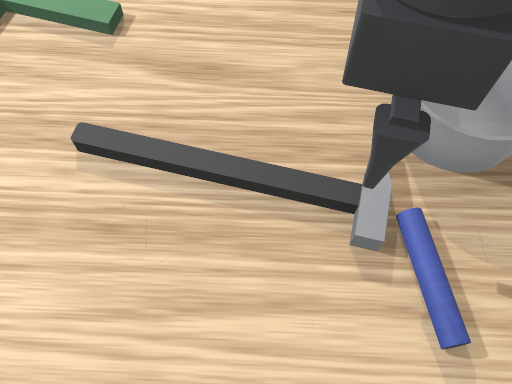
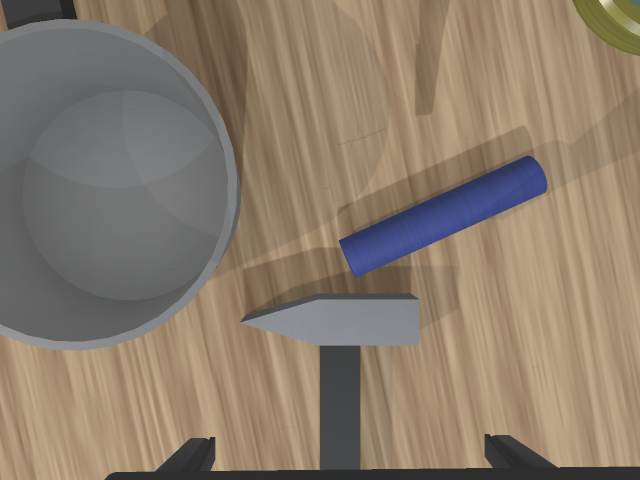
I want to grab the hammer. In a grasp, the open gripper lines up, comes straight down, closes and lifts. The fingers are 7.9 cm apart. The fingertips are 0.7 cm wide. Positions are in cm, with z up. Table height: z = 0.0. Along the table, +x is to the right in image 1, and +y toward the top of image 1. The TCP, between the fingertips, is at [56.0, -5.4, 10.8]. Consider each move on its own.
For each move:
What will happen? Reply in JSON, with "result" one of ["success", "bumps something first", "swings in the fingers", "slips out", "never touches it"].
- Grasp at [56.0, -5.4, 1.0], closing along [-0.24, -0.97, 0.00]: {"result": "success"}
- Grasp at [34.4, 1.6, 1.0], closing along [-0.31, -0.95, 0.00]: {"result": "swings in the fingers"}
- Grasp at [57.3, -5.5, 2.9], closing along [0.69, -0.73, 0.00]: {"result": "never touches it"}
